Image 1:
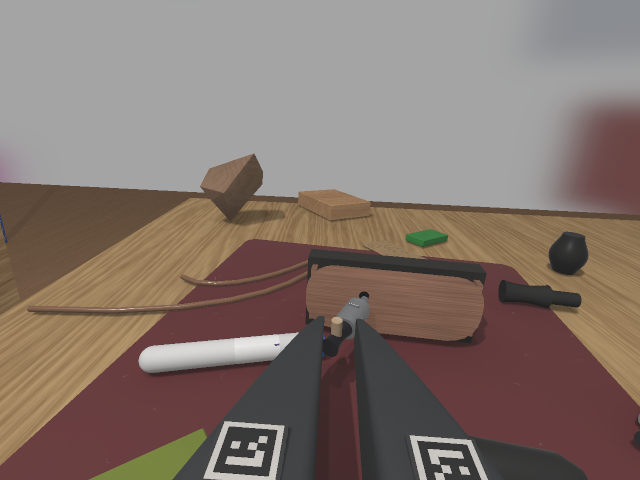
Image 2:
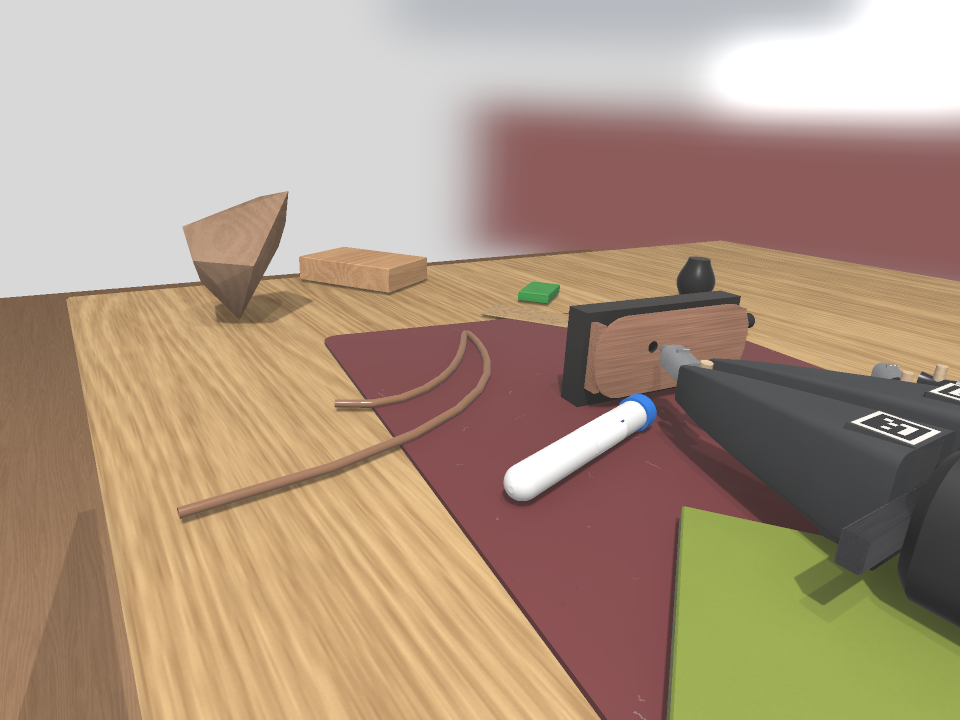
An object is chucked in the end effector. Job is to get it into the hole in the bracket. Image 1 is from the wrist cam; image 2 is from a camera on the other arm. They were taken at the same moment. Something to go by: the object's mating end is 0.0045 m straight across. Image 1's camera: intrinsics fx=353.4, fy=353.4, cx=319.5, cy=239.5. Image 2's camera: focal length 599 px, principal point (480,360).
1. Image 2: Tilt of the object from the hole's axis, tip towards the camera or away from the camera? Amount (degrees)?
17° away
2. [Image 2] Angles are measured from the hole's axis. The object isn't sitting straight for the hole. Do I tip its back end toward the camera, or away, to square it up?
Away
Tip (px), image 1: (364,299)
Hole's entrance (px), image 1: (364,295)
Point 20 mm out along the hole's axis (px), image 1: (363,315)
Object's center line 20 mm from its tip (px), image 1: (349,320)
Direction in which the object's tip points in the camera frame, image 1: [0.47, -0.35, 0.81]
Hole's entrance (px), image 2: (653,346)
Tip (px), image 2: (664,348)
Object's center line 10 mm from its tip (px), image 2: (674,358)
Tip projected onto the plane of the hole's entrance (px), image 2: (654,344)
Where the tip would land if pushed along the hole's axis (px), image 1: (364,293)
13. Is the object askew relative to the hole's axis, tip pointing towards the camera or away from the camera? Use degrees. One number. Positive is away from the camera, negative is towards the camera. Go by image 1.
-3
